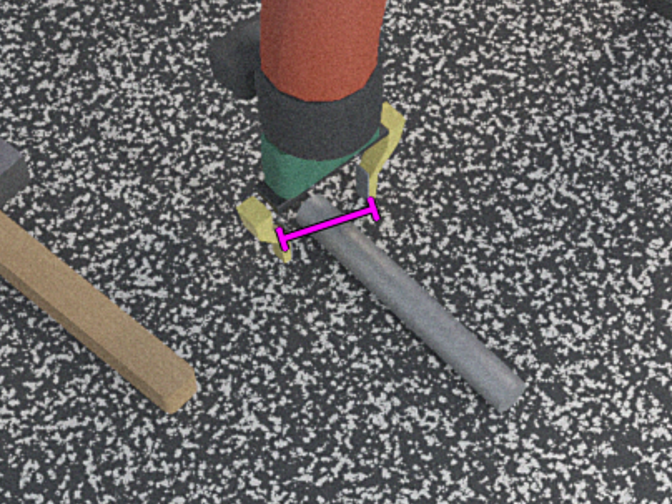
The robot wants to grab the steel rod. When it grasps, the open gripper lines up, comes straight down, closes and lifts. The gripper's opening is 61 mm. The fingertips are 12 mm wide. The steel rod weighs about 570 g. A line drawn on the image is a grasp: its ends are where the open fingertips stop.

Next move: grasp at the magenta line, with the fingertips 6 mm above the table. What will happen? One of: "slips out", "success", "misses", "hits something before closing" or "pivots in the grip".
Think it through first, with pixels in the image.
Open fingertips: [282, 239] and [373, 208]
Way in: clear.
The fingers overlap it by 17 mm from their tips.
Width at the pads: 27 mm
Once gripped, the pads press on it about 20° from head-on.
Weight: about 570 g
Center of mass: [407, 300], 77 mm horizontally from the middle of where it's gripped
That's more twist than the pads can resist.
Answer: pivots in the grip
